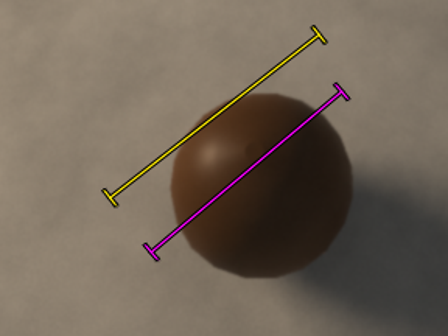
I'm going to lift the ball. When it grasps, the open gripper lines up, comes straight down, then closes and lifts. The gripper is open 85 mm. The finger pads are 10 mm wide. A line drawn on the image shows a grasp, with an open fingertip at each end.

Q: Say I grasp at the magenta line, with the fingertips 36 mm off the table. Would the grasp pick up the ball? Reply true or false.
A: true
